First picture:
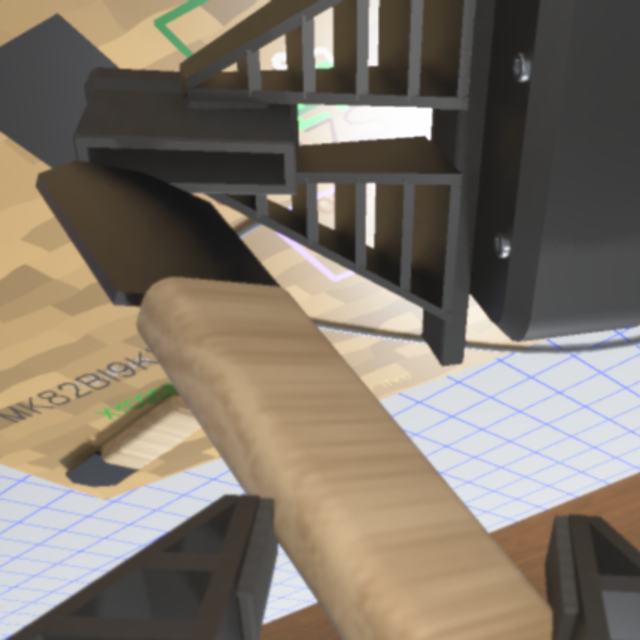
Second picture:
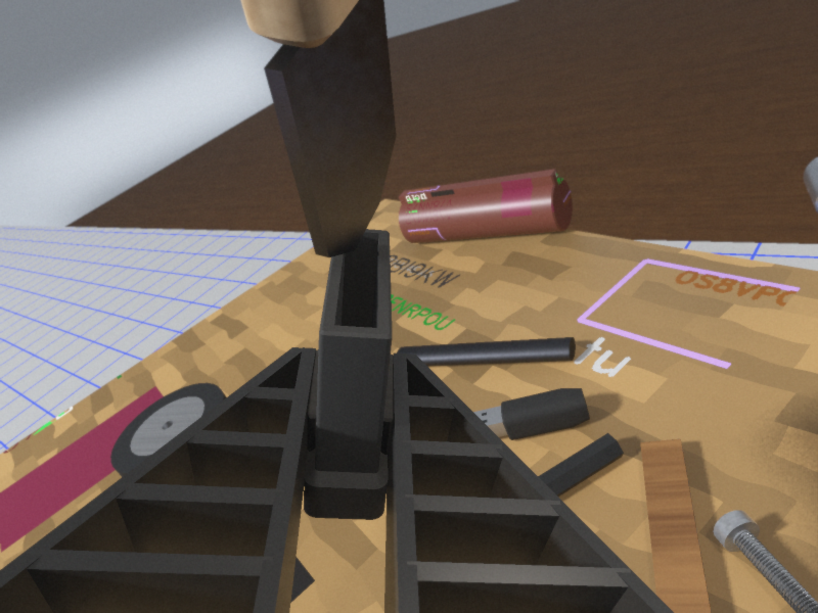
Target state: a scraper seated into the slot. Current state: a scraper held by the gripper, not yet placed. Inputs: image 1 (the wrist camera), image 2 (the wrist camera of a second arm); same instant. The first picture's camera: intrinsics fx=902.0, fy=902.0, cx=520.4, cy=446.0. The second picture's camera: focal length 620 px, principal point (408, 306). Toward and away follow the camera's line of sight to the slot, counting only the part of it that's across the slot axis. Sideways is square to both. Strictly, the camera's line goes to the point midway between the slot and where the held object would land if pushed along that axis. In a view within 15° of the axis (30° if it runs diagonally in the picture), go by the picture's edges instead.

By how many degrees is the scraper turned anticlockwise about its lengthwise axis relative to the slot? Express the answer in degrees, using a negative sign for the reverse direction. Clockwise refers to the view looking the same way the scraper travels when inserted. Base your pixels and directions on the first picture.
-22
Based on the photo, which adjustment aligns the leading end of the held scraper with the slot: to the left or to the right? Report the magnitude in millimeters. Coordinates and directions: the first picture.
right, 11.5 mm
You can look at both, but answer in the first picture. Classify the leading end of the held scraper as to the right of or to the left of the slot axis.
left
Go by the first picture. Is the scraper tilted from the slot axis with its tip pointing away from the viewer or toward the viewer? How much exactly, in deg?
toward, 1 degree
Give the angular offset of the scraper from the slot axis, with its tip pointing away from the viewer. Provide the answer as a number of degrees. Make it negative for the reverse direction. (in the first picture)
-1
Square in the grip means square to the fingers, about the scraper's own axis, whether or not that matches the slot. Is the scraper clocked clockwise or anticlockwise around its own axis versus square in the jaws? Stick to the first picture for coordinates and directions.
clockwise
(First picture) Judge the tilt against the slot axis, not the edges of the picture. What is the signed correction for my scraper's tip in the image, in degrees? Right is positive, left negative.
27°
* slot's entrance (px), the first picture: (189, 166)
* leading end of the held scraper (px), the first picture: (109, 169)
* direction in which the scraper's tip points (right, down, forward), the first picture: [-0.59, -0.65, 0.48]
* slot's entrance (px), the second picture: (359, 272)
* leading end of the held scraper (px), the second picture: (364, 225)
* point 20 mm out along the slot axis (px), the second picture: (368, 140)
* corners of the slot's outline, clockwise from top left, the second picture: (346, 230), (378, 233), (378, 328), (334, 325)
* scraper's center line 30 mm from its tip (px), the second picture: (337, 64)
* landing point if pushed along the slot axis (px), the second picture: (363, 240)
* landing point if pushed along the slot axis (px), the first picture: (111, 163)
